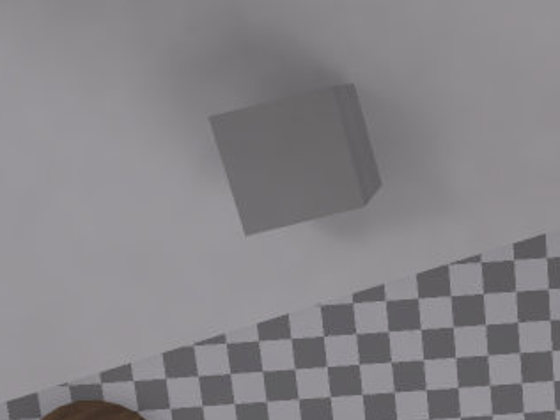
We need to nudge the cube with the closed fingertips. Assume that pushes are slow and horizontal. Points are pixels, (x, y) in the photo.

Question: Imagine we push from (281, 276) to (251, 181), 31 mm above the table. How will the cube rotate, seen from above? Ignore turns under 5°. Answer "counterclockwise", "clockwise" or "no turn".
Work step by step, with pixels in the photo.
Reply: In the photo, it goes mostly up.
The center of mass is at (303, 154).
The push's line passes left of the center of mass.
Pushing up, left of the center of mass, turns it clockwise.
Answer: clockwise
